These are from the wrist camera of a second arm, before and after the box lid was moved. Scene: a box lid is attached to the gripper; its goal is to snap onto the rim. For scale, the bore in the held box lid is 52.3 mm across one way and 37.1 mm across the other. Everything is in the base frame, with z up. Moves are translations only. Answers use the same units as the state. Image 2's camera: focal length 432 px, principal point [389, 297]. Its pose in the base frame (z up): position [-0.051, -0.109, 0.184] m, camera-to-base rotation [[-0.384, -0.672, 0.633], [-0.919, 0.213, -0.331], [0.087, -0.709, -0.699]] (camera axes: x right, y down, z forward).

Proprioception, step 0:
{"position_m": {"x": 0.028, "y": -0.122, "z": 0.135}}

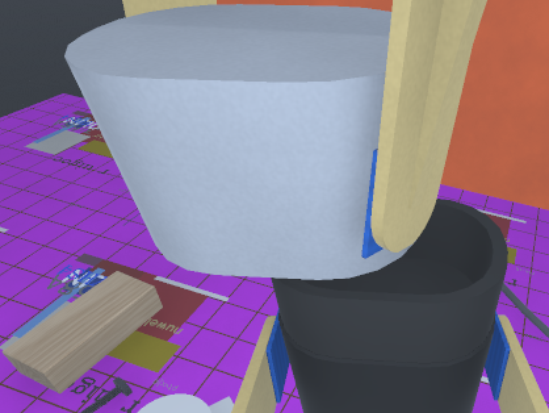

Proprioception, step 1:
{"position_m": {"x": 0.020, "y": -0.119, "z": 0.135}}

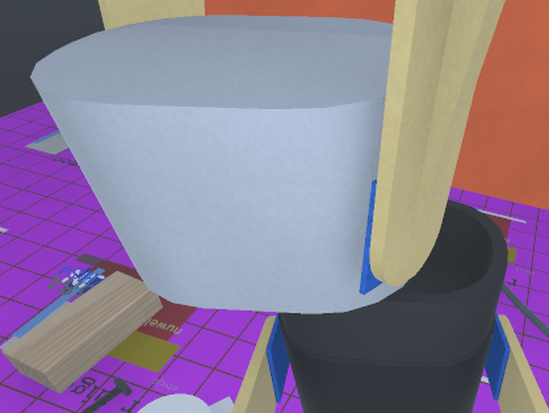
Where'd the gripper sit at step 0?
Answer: {"x": 0.028, "y": -0.122, "z": 0.135}
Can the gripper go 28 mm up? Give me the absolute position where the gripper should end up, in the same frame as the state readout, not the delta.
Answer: {"x": 0.020, "y": -0.119, "z": 0.163}
